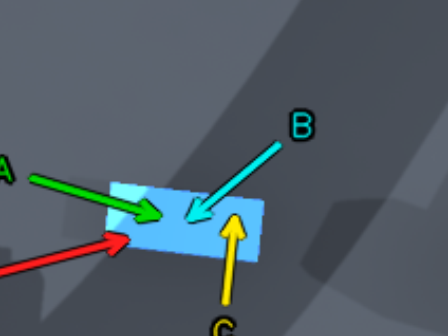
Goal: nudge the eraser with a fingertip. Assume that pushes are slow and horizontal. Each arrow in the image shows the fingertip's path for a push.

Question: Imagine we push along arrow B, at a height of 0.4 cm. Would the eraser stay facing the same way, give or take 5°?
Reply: No
